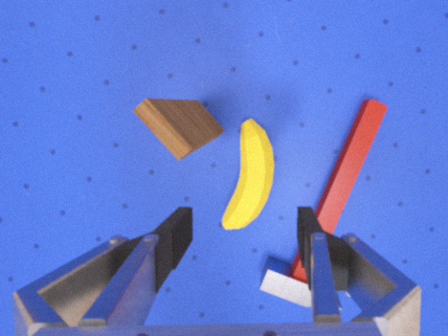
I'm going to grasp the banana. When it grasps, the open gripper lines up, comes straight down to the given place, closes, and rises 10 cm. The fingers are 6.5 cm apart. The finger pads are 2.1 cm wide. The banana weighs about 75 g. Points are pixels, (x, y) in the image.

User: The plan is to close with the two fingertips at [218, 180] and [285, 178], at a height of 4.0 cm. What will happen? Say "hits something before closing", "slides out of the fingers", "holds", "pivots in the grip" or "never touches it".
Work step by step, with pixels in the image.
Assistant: Way in: clear.
Between the pads: nothing. They close 0.9 cm short of it.
Answer: never touches it
